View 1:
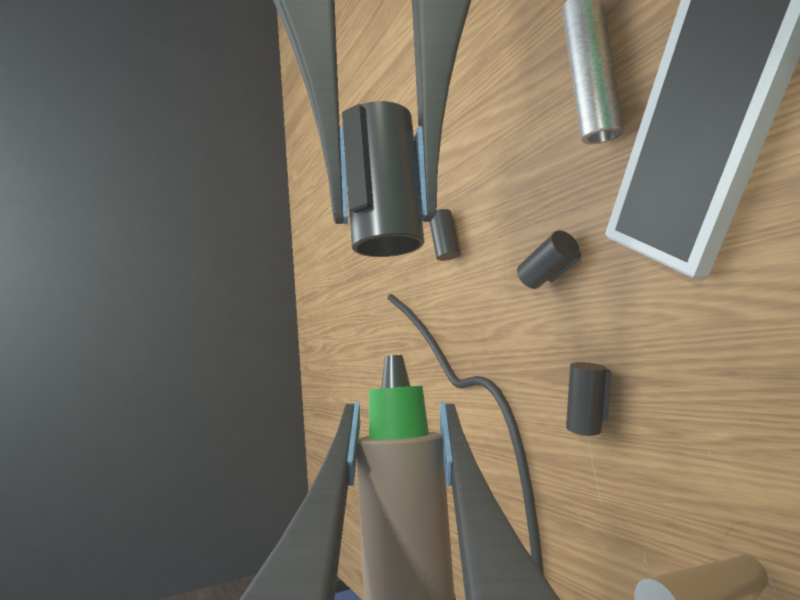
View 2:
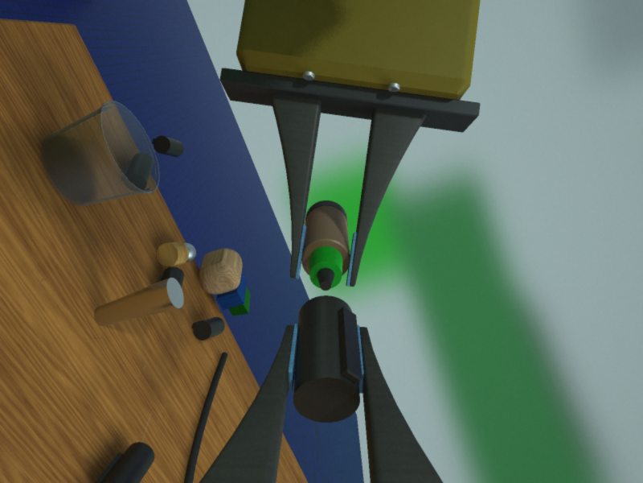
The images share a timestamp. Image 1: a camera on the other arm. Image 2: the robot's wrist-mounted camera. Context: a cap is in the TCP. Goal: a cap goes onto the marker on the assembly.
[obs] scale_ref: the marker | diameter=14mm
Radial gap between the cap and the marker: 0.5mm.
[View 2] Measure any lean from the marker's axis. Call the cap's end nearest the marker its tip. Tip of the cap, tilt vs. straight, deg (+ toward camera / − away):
4°
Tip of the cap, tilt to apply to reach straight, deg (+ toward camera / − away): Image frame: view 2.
-4°
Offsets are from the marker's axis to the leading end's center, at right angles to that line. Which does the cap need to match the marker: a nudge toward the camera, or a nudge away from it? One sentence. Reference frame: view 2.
It needs a nudge away from the camera.
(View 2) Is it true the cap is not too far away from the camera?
Yes
